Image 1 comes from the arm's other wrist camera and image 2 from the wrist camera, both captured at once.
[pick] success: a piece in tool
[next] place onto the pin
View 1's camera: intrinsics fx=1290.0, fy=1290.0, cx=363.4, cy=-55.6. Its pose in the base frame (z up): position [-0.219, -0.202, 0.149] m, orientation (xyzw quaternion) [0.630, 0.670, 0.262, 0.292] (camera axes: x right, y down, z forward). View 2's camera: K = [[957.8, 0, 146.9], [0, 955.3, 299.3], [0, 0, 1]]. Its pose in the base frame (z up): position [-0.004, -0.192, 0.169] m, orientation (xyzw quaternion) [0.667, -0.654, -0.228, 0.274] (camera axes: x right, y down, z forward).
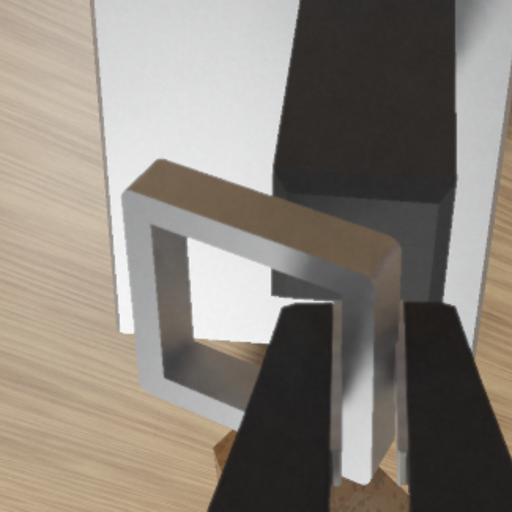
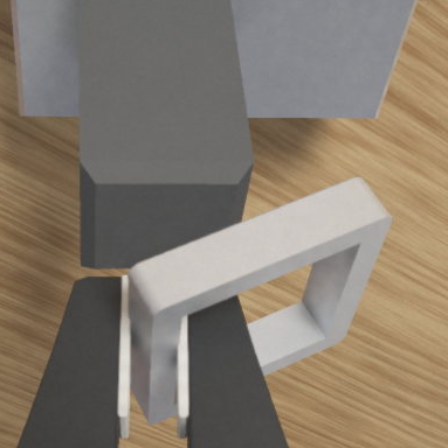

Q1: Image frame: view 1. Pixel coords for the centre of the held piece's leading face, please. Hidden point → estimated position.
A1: (276, 300)

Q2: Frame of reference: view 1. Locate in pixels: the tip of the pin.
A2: (359, 252)

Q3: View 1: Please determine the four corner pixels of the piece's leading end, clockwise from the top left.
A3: (154, 153), (403, 238), (395, 444), (170, 352)

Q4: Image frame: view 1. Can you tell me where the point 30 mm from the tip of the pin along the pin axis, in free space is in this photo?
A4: (343, 471)

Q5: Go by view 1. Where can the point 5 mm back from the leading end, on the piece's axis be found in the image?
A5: (253, 329)

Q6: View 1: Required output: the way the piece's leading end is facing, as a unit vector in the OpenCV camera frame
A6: [0.44, -0.42, 0.79]

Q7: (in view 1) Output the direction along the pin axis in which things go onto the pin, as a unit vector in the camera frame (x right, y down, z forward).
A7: [0.05, -0.54, 0.84]

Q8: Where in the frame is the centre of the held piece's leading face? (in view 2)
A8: (236, 288)

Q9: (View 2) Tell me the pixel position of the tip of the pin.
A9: (162, 228)

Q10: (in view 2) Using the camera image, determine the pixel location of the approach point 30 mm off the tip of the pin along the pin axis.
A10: (176, 432)

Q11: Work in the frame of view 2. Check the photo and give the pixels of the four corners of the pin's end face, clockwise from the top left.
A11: (95, 183), (237, 184), (221, 268), (94, 269)

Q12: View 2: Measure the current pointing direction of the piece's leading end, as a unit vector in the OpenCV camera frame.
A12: [-0.44, -0.78, 0.45]

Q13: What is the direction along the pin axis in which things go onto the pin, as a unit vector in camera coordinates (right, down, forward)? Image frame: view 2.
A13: [-0.04, -0.82, 0.57]

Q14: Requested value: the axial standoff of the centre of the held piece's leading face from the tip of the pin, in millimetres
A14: 9

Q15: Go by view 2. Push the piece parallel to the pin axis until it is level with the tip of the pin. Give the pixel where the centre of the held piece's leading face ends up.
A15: (229, 232)

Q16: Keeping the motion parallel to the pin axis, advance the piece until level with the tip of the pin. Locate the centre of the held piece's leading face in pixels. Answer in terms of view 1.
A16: (284, 242)

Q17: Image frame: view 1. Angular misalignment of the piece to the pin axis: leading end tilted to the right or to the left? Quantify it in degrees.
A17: 24° right

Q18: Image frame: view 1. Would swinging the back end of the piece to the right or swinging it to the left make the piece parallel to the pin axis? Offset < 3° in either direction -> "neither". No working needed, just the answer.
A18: right

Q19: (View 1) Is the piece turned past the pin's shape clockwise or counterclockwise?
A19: counterclockwise

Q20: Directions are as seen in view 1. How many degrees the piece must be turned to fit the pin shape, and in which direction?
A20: 3° clockwise

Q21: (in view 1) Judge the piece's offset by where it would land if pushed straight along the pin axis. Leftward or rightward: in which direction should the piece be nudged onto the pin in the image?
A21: Rightward

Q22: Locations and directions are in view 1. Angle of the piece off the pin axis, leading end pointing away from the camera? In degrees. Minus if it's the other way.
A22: 2

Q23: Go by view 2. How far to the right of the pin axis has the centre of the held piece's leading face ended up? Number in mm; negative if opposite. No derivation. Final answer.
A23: 9

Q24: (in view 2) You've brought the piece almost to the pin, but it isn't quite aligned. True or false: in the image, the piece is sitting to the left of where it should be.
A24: False

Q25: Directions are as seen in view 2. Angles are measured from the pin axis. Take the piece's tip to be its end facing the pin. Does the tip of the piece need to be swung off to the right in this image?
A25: Yes.

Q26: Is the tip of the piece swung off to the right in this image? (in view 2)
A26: No.
